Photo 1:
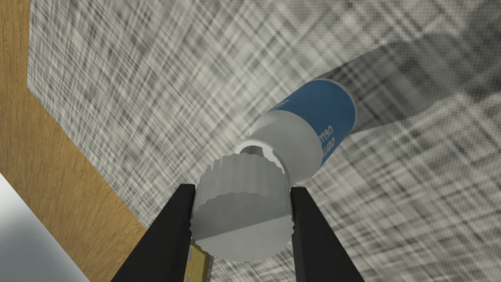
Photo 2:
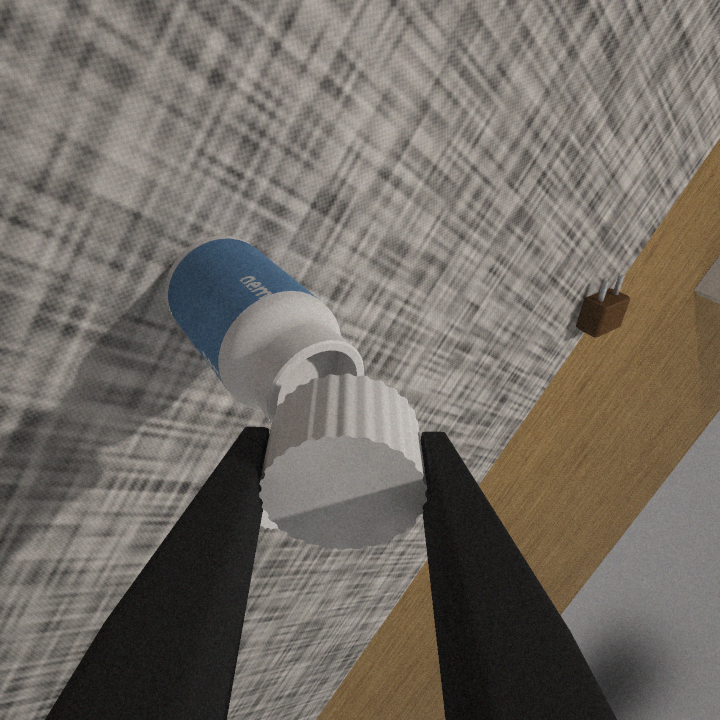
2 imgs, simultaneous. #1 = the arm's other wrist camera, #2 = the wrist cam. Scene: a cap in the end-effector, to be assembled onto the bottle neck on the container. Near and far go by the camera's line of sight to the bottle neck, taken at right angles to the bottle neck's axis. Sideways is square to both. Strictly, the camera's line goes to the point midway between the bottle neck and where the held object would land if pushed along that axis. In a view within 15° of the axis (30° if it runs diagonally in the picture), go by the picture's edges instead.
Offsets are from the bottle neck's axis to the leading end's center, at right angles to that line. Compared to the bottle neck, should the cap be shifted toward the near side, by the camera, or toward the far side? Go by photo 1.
Toward the far side, 3 mm.

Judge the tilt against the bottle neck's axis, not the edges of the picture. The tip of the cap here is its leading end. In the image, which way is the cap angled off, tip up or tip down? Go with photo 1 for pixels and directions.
Tip up

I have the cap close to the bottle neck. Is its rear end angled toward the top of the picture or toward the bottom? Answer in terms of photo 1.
Bottom

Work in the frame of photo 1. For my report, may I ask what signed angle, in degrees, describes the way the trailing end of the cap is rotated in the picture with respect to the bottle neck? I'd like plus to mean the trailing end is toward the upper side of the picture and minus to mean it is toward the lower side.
-28.6°

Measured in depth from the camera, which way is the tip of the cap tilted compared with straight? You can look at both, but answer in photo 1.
Away from the camera

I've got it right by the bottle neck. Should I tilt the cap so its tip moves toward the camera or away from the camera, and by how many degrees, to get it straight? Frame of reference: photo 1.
Tip toward the camera, 19.2°
